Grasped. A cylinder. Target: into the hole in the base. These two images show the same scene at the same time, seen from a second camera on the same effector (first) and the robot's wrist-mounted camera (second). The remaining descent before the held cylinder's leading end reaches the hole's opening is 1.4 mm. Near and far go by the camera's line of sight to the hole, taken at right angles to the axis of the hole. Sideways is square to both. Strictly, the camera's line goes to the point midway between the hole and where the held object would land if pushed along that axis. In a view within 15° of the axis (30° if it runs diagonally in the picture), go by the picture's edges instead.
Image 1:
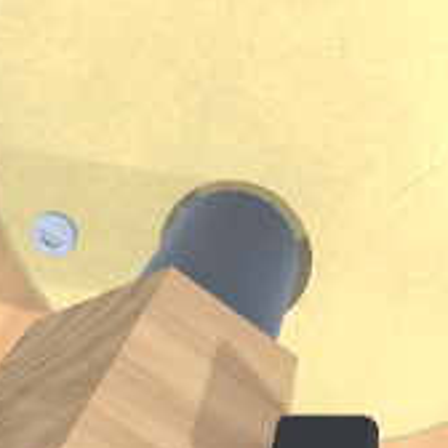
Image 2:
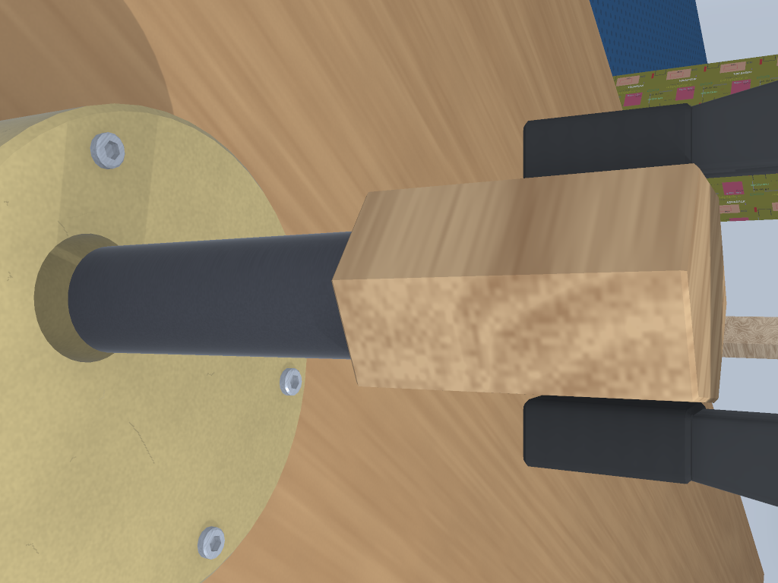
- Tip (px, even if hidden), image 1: (236, 250)
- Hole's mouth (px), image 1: (235, 256)
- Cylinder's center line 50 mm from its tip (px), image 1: (170, 393)
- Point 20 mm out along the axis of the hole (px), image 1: (217, 306)
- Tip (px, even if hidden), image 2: (103, 299)
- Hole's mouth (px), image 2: (90, 297)
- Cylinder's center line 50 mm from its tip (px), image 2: (367, 295)
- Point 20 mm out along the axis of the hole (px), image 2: (181, 298)
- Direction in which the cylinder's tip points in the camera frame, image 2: [-0.87, 0.02, 0.49]
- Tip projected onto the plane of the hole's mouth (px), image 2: (97, 299)
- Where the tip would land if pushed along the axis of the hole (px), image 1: (237, 247)
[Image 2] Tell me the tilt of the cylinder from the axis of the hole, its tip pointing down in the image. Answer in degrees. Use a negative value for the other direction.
0.9
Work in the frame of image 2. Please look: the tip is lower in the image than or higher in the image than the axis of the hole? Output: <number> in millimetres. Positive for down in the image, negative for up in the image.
0.3
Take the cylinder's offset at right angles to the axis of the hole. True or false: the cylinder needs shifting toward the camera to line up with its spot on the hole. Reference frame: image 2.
True
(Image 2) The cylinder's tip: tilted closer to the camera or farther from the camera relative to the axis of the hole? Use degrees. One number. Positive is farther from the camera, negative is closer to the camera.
-1.1
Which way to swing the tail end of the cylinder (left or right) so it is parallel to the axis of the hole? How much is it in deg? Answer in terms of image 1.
Right, 1.2 degrees
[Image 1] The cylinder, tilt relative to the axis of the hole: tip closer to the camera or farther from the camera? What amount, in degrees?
Farther, 0.7 degrees
